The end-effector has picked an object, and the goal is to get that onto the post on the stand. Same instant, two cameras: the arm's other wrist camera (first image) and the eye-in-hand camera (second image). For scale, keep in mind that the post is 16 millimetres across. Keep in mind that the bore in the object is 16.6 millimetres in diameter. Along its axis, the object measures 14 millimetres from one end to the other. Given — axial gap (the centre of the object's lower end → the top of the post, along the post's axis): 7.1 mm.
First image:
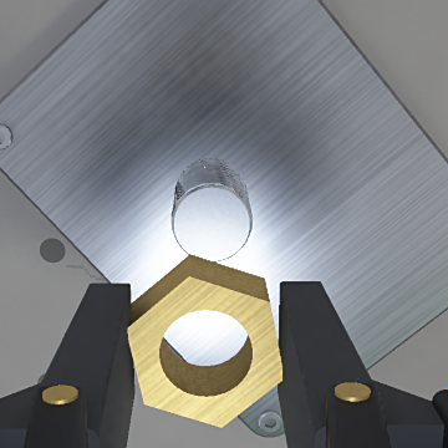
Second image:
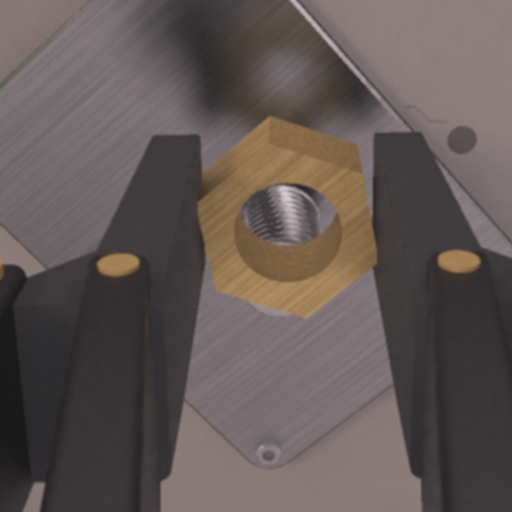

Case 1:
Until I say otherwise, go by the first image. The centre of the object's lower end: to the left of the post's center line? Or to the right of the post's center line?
left
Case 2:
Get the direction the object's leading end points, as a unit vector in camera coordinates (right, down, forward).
[0.00, -0.34, 0.94]
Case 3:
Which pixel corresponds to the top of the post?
x=211, y=224
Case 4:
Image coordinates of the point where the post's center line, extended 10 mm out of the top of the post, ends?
x=212, y=239
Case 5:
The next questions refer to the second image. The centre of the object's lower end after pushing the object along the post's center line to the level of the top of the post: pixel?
x=287, y=183
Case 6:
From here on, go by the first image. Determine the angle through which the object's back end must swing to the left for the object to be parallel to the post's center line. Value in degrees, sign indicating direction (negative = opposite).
0
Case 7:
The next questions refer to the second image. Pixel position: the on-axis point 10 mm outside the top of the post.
x=280, y=306
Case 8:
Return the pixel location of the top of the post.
x=280, y=279
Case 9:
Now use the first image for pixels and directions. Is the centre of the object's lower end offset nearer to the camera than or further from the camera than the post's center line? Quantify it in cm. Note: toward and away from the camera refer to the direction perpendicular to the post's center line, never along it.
further, 1.80 cm
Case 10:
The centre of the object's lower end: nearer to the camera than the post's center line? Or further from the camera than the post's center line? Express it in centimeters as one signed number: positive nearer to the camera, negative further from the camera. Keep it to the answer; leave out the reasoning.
-1.80
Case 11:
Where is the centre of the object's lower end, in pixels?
x=205, y=326
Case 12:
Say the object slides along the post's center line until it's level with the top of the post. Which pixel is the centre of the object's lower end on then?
x=205, y=313
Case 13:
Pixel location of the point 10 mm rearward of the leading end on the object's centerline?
x=205, y=346
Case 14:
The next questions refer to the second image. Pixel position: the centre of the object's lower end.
x=287, y=199
